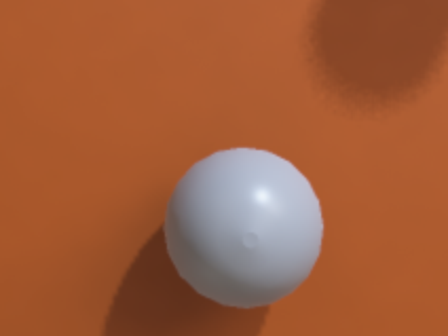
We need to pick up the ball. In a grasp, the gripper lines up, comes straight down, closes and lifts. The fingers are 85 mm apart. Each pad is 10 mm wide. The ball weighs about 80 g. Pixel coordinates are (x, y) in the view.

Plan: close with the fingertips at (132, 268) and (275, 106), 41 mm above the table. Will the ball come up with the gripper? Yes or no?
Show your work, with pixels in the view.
Way in: clear.
The fingers overlap it by 16 mm from their tips.
They meet a corner or a slope.
That's too steep for friction to hold.
Answer: No
